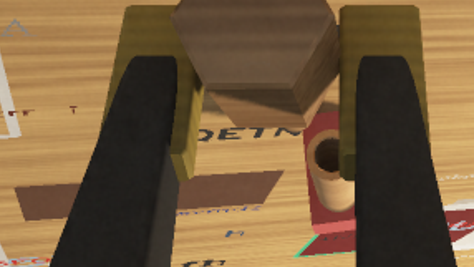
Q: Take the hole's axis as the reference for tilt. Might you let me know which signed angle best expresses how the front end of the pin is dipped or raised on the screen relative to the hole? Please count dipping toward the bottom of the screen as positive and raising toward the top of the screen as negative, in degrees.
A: -6°
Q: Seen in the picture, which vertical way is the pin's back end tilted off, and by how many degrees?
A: Down, 6°
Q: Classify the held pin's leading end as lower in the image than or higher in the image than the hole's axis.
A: Lower
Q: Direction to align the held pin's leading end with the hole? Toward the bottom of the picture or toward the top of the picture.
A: Up
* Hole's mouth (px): (331, 154)
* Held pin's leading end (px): (295, 114)
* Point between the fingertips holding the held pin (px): (273, 20)
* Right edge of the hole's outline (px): (348, 154)
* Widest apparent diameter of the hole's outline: 34 px
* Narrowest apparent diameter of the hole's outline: 33 px
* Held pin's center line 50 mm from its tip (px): (253, 20)
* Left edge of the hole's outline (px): (314, 154)
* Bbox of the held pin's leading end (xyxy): [278, 96, 312, 131]
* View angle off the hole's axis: 14°
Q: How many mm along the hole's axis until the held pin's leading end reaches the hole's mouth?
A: Can't tell exactly from nearly end-on: probably 37 to 56 mm. A look from the side would help.
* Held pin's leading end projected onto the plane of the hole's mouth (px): (315, 181)
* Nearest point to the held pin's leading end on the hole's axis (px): (316, 80)
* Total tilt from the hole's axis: 6°
